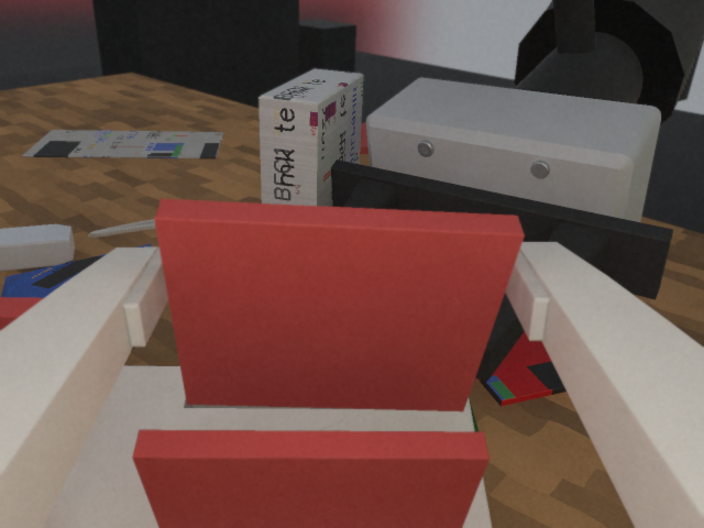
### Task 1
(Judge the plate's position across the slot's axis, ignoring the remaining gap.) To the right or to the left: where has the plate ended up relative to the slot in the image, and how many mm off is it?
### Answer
To the right, 2.5 mm

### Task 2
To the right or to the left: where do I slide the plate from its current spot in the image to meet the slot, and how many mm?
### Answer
To the left, 2.5 mm

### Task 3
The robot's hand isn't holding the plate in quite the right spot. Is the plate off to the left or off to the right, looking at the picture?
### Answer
It's off to the right.

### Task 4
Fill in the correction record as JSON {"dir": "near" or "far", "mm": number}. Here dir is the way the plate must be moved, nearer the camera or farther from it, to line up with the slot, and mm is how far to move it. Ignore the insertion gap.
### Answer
{"dir": "far", "mm": 6.4}

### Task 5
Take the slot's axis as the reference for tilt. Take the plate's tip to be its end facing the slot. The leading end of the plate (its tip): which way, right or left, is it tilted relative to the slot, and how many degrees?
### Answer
Left, 2°
